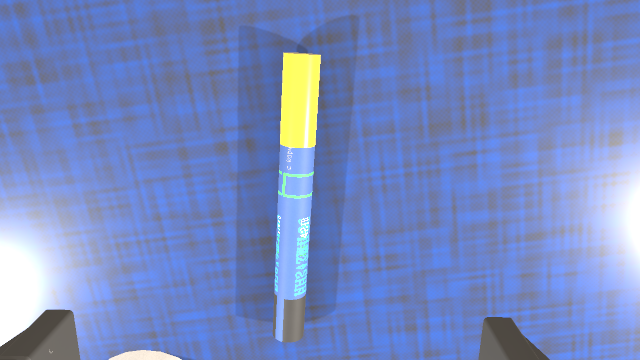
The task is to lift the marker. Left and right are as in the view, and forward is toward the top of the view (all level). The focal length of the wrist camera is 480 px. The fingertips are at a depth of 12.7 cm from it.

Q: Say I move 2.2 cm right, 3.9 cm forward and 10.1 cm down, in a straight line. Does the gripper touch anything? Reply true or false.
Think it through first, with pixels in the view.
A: Path of the gripper's tip: [278, 339] to [345, 123]
Height above the table: 11.4 cm to 1.2 cm
Nothing is in the way.
Answer: false

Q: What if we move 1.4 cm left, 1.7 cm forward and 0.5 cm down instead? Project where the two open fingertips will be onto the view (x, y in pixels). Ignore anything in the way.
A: [24, 268] and [426, 275]

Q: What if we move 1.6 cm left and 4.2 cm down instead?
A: [89, 264] and [394, 269]

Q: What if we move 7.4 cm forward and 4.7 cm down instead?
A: [116, 42] and [455, 48]
